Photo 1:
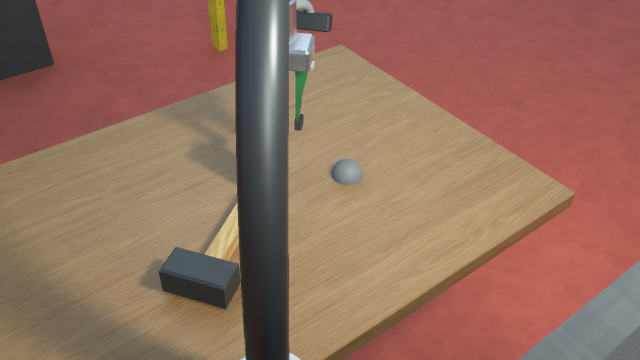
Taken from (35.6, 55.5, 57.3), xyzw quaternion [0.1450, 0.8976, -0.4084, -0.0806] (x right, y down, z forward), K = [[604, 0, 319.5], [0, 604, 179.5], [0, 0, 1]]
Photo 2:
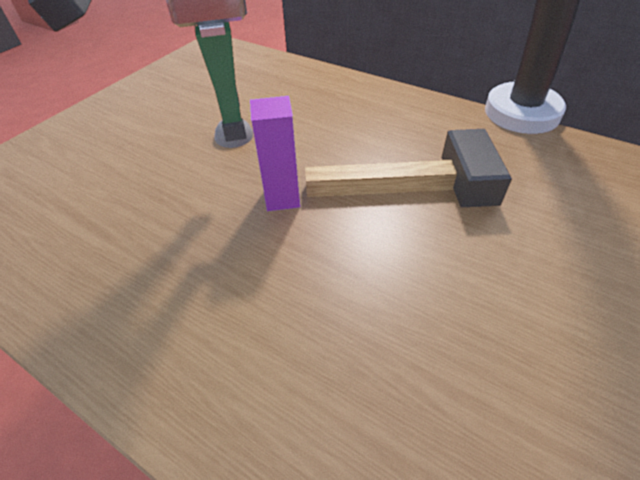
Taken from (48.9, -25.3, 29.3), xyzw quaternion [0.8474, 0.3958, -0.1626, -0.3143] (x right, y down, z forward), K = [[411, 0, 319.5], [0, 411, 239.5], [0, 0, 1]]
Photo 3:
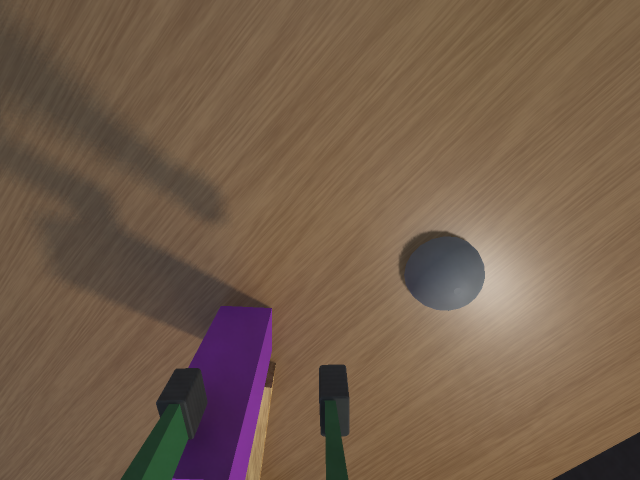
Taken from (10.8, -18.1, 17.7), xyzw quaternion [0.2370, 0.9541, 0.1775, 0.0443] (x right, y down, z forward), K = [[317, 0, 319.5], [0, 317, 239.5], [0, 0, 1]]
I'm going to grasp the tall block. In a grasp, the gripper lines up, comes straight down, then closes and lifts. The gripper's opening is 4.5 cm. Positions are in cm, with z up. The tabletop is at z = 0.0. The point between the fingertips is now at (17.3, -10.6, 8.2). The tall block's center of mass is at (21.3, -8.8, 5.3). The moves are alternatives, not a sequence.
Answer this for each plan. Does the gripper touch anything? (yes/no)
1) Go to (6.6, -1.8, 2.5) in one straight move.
no
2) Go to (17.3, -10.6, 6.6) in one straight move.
no
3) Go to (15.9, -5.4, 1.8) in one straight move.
yes
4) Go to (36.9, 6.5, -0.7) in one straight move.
yes
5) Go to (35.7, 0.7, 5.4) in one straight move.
yes
